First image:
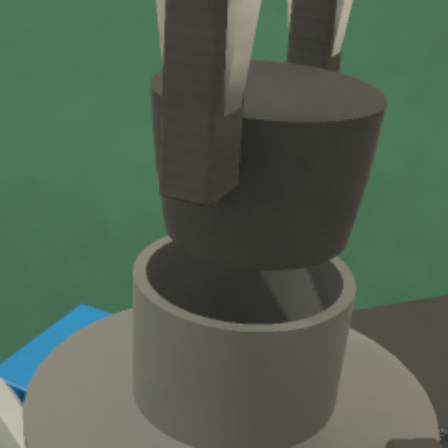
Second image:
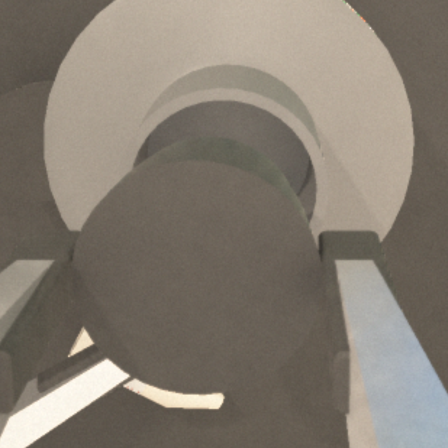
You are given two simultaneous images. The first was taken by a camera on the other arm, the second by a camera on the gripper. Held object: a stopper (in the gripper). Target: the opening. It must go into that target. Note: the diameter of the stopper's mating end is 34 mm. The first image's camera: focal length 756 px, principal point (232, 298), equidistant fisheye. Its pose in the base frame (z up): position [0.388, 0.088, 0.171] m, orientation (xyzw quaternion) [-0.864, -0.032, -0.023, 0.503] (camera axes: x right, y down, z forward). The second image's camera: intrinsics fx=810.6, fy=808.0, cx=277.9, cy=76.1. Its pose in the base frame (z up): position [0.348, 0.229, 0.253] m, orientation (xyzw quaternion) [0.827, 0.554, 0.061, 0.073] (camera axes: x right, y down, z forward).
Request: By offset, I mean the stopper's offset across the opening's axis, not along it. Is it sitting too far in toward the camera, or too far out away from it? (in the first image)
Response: Too far in toward the camera
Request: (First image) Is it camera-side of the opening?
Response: Yes.
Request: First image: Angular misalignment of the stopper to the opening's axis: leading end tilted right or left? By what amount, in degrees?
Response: 0 deg
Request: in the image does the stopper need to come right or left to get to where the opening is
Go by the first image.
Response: left
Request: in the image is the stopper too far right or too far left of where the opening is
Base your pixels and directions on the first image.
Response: too far right
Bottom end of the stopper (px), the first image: (257, 226)
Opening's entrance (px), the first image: (245, 272)
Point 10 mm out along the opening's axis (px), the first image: (249, 219)
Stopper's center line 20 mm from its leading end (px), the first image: (267, 108)
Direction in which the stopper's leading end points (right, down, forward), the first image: [-0.06, 0.86, 0.51]
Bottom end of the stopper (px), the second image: (210, 221)
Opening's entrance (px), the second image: (223, 190)
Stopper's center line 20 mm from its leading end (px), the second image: (199, 270)
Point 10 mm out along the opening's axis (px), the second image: (220, 209)
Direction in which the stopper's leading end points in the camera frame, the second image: [0.00, -0.19, 0.98]
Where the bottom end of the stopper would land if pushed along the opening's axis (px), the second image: (213, 201)
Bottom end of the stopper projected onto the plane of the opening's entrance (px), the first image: (252, 279)
